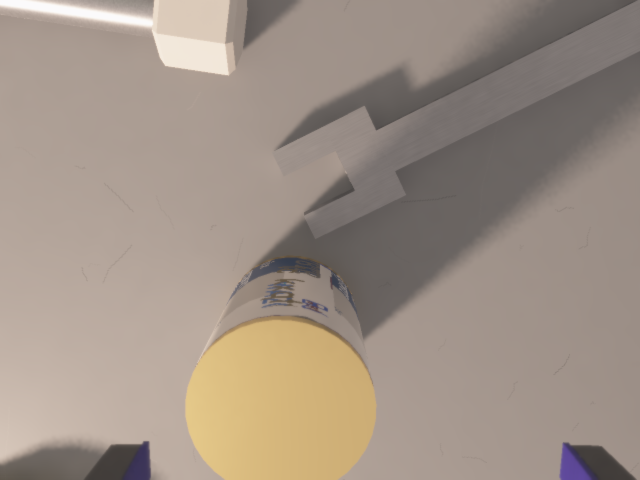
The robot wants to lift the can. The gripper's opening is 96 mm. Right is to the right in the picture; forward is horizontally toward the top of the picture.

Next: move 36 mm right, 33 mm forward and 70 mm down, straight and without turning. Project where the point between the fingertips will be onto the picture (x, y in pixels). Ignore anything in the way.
(447, 254)

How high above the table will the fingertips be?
125 mm

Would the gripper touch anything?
No.

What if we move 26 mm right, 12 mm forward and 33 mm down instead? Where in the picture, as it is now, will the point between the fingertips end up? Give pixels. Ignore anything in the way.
(437, 357)
